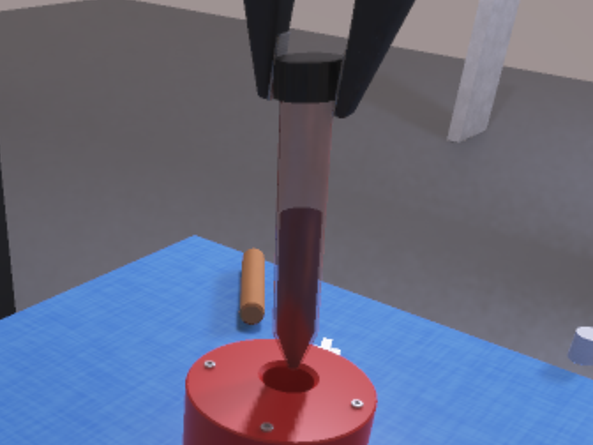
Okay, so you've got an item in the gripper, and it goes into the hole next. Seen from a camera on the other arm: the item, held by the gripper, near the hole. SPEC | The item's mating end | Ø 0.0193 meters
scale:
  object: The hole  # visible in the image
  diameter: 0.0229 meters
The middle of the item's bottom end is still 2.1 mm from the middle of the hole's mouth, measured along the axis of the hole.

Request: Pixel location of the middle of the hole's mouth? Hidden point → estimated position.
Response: (288, 376)
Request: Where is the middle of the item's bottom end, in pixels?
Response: (293, 367)
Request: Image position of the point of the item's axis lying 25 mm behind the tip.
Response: (296, 315)
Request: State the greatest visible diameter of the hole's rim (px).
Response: 53
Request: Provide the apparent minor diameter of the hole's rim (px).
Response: 28
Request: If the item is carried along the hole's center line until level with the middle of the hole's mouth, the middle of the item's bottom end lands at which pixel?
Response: (292, 372)
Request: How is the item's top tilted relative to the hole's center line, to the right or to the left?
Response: Left
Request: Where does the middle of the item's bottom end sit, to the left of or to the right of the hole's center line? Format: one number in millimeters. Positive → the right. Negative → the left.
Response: +1.5
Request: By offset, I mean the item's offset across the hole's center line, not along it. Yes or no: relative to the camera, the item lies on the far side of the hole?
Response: Yes
